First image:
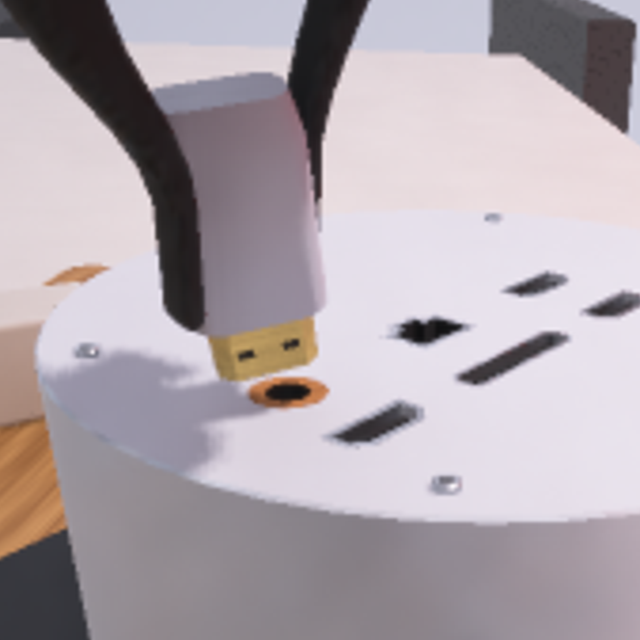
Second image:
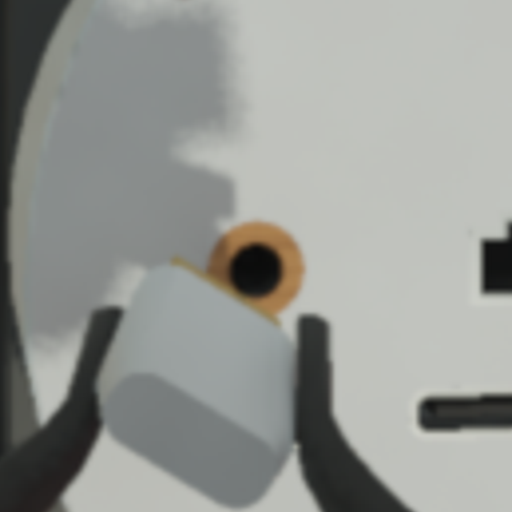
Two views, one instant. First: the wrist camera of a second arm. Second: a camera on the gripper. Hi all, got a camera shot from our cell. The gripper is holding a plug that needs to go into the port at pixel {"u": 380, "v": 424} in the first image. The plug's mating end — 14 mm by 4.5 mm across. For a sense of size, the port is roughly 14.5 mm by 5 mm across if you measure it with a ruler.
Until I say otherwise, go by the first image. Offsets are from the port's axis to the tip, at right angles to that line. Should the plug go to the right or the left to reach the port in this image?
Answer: The right

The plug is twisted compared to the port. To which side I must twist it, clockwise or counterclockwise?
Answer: Counterclockwise

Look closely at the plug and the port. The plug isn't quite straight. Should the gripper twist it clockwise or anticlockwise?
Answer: anticlockwise

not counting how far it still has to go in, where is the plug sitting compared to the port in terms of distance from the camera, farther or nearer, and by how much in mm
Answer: farther, 6 mm

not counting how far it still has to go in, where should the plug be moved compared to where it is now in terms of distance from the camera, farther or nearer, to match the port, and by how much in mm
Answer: nearer, 6 mm

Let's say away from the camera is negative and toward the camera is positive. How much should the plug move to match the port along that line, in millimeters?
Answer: +6 mm

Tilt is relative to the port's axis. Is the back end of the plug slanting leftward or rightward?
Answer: It slants leftward.

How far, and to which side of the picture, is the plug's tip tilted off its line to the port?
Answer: 4° to the right

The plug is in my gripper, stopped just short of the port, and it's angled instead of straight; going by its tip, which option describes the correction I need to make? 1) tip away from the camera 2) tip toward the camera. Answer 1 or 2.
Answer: 2

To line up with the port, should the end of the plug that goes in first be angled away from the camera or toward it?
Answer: toward

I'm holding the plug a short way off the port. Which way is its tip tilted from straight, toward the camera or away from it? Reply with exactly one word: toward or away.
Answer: away
